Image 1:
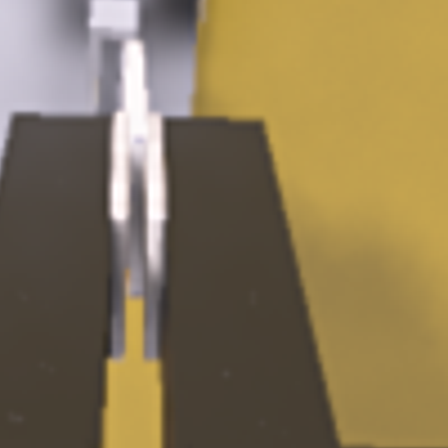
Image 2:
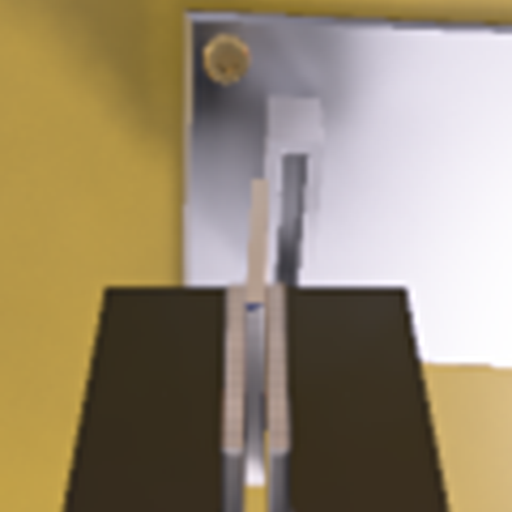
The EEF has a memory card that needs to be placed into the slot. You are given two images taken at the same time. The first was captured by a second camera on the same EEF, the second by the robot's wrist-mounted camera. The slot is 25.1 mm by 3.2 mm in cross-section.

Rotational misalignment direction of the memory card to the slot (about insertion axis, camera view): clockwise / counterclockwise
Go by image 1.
counterclockwise
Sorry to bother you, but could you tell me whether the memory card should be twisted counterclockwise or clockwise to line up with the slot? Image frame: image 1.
Clockwise
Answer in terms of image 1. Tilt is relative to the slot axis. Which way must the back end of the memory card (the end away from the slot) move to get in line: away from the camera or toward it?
Toward it
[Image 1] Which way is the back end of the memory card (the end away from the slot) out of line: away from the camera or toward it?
Away from the camera
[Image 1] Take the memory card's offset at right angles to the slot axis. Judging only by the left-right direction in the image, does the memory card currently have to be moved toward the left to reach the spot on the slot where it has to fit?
Yes
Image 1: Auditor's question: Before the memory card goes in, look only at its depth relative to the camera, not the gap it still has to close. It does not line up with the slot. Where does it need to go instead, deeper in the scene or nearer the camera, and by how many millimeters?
Deeper in the scene, 1.7 mm
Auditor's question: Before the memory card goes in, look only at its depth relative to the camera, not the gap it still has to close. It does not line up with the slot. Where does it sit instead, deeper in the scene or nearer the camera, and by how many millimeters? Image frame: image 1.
Nearer the camera, 1.7 mm
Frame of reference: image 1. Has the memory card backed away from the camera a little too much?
No
